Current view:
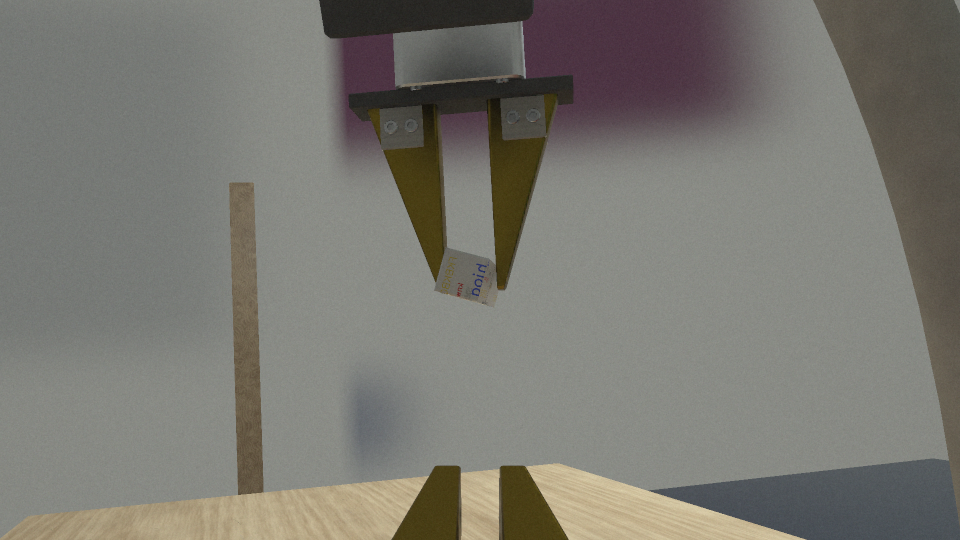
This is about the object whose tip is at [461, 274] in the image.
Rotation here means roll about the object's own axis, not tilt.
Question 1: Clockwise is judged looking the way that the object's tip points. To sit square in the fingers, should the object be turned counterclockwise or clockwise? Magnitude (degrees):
18° clockwise
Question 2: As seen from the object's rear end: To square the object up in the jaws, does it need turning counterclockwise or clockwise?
clockwise
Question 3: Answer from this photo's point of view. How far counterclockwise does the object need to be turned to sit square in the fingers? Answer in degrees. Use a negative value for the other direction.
+18
